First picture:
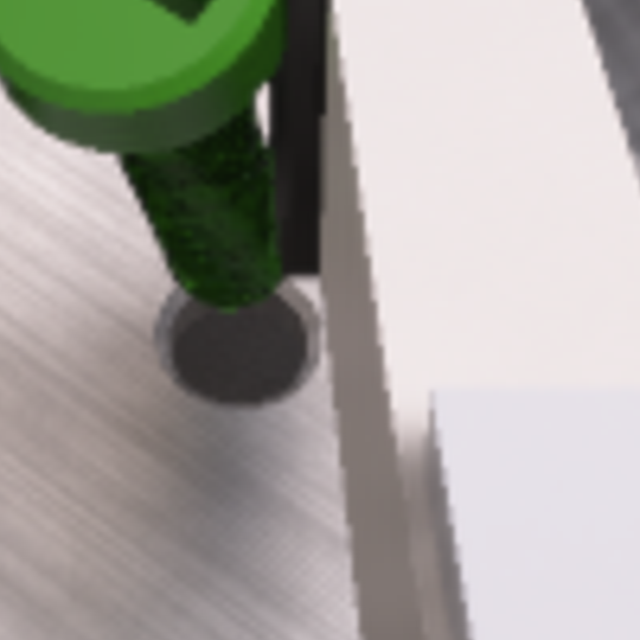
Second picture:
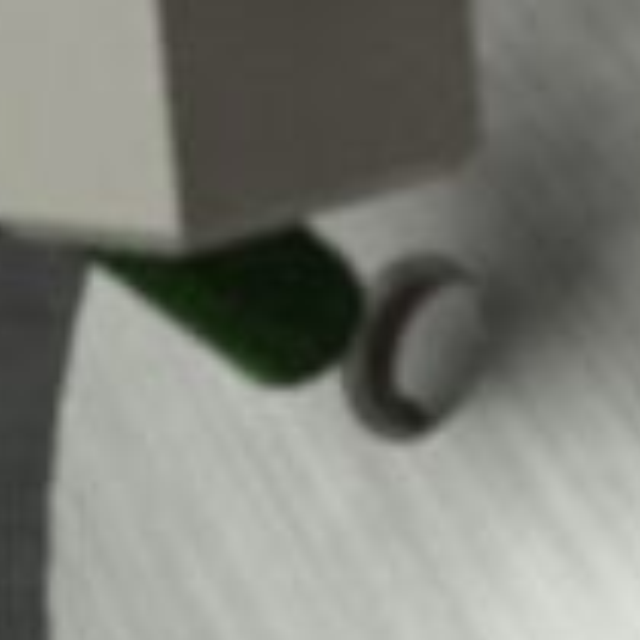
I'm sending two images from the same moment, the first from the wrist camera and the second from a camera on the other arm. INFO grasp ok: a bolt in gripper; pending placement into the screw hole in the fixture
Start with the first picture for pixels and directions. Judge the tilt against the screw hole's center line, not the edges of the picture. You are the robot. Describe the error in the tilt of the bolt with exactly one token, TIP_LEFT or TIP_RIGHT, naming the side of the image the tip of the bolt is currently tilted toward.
TIP_RIGHT
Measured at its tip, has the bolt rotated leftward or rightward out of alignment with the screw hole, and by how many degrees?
Rightward, 9°
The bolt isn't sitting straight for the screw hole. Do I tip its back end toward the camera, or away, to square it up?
Away
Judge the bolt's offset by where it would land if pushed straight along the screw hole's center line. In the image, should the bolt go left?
No
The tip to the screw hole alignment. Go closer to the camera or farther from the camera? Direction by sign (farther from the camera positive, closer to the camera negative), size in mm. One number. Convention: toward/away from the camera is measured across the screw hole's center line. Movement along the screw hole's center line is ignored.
-0.4
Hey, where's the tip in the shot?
[231, 247]
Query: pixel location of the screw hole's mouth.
[238, 335]
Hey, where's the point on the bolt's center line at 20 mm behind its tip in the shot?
[190, 143]
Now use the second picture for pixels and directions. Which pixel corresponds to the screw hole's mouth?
[410, 346]
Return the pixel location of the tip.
[300, 320]
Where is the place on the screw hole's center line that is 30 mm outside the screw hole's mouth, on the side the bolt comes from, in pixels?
[74, 249]
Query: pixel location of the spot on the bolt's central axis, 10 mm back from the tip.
[219, 255]
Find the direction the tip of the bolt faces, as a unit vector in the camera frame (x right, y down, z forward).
[0.45, 0.47, 0.76]
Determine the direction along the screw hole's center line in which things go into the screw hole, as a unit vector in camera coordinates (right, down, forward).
[0.64, 0.27, 0.72]
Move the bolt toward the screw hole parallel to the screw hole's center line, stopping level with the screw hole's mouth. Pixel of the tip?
[419, 354]
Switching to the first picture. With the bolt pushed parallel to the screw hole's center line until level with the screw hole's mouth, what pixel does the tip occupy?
[227, 330]
